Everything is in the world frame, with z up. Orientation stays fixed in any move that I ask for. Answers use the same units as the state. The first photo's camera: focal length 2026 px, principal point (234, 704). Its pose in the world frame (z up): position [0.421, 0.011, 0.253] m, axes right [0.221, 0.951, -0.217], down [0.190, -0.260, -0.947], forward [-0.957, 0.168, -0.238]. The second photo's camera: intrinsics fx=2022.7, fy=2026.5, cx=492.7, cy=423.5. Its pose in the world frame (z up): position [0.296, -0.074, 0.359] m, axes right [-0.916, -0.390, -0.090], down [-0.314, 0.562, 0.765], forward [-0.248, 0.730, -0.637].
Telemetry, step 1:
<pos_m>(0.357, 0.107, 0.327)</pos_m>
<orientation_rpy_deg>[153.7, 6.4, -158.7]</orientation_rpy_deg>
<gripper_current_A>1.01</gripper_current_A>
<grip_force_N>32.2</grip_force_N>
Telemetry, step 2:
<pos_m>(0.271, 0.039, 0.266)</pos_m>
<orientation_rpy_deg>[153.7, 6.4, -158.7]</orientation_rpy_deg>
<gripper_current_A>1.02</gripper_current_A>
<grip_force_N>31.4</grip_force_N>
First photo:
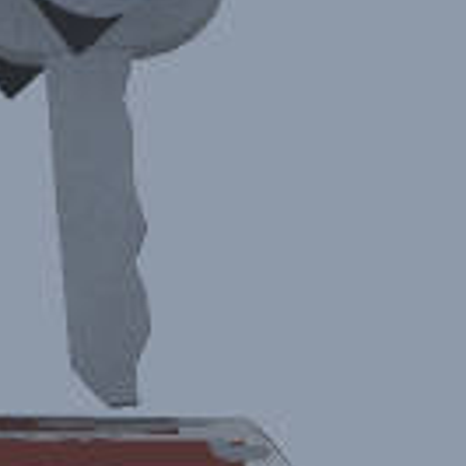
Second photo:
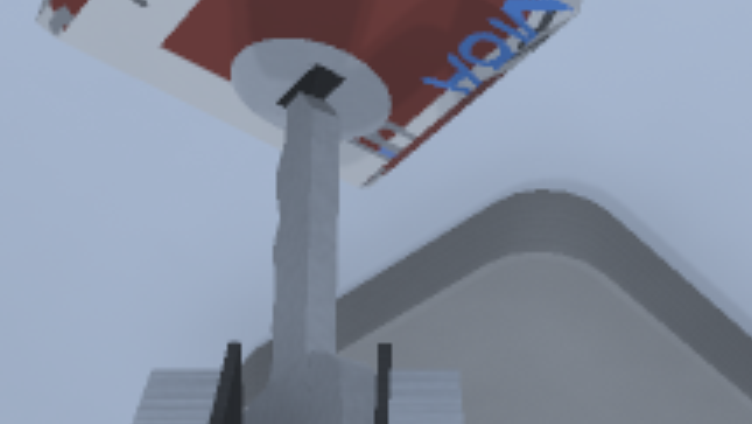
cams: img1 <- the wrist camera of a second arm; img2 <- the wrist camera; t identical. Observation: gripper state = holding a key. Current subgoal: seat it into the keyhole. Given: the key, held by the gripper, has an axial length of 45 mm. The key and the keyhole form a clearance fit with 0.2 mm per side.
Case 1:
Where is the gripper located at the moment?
(0.271, 0.039, 0.266)
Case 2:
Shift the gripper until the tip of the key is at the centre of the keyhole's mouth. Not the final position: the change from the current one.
(0.000, 0.000, -0.001)
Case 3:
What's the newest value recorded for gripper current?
1.02 A
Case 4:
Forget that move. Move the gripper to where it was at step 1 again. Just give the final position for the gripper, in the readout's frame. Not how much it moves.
(0.357, 0.107, 0.327)
